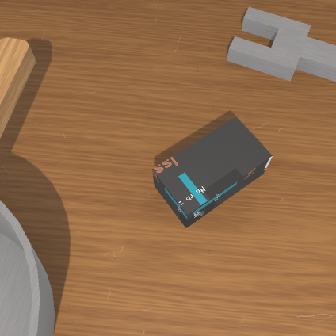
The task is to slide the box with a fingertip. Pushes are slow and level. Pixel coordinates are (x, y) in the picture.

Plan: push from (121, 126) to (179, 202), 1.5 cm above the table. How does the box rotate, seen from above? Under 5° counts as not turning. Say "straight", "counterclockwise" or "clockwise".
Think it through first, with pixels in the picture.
In the picture, it goes mostly down.
The center of mass is at (211, 171).
The push's line passes left of the center of mass.
Pushing down, left of the center of mass, turns it counterclockwise.
Answer: counterclockwise
